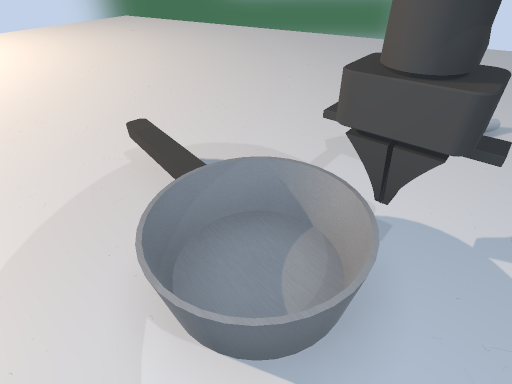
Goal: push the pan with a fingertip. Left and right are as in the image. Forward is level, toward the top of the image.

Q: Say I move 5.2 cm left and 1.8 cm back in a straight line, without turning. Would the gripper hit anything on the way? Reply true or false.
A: true
